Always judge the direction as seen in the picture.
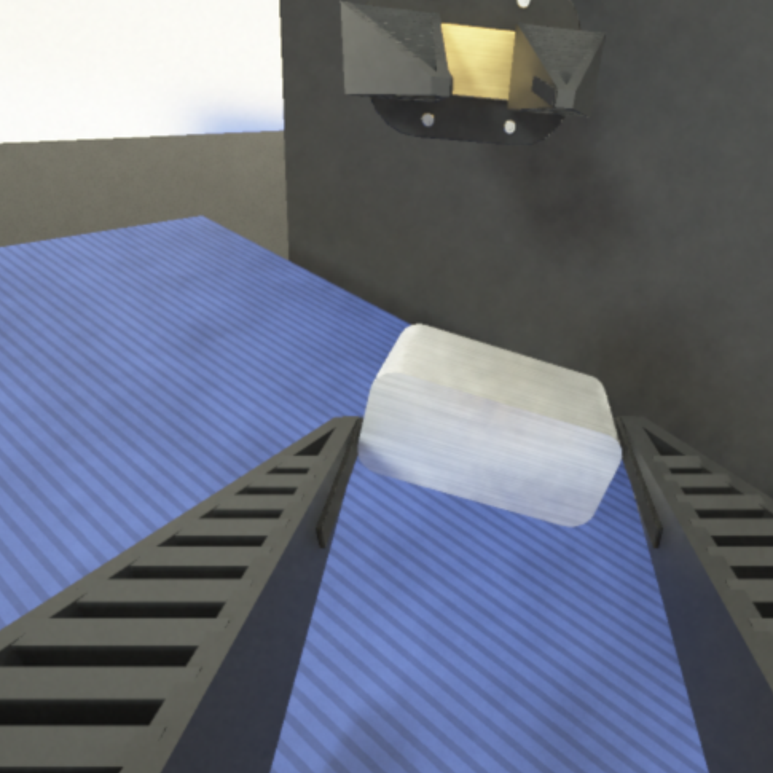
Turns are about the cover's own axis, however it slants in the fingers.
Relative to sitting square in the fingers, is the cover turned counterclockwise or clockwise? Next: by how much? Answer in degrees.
17 degrees clockwise
